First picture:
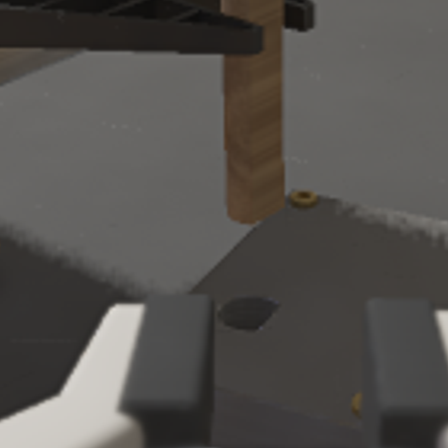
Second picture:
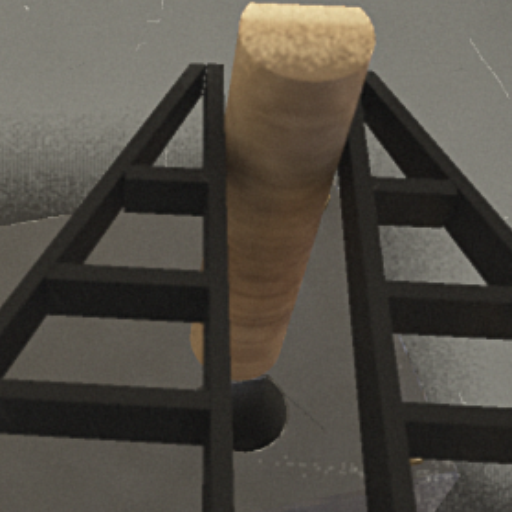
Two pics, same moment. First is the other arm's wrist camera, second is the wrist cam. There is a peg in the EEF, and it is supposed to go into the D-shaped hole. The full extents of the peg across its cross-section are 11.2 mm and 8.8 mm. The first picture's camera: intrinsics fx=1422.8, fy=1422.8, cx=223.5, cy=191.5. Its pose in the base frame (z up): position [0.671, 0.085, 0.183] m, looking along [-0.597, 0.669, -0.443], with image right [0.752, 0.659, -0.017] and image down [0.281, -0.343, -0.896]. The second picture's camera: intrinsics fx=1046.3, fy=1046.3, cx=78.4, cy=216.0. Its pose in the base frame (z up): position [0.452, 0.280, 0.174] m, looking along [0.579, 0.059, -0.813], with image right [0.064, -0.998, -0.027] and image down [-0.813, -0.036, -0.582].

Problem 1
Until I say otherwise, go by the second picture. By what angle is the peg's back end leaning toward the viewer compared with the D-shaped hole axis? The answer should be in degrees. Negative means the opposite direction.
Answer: 0

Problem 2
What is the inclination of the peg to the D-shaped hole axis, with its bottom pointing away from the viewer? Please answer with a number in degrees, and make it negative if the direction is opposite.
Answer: 0

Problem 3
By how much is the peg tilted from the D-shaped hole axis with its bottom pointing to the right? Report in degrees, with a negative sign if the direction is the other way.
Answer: -1

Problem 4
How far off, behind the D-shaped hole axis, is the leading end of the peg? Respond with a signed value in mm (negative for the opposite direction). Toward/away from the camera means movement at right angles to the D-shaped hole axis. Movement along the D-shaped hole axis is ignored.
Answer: -1.3

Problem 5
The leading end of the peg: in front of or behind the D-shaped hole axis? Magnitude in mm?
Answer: 1.3 mm in front

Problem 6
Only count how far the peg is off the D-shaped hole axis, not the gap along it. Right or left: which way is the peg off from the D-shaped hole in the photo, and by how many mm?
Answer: Left, 2.5 mm

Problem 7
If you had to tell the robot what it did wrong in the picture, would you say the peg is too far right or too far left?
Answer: I'd say it's too far left.

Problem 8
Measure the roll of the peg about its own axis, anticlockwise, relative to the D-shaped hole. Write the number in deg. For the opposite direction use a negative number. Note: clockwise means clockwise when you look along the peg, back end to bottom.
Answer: -15

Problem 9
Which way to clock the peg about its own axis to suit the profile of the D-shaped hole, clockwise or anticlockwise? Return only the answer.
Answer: Anticlockwise
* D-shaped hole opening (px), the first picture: [250, 312]
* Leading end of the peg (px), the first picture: [256, 211]
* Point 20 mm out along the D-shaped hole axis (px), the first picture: [249, 221]
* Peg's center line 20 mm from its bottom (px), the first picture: [254, 114]
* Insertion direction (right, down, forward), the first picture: [0.02, 0.90, 0.44]
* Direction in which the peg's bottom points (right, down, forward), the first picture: [0.03, 0.89, 0.46]
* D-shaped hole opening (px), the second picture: [240, 407]
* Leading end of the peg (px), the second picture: [235, 339]
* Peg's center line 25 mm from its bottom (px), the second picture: [262, 222]
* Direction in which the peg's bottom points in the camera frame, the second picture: [0.01, 0.58, 0.81]
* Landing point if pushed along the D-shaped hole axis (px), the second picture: [221, 411]
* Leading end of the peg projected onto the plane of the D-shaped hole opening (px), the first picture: [256, 305]

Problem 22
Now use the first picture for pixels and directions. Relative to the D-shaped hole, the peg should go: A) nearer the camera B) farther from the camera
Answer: A

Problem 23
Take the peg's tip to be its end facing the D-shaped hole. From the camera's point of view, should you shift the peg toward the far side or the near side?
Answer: The near side
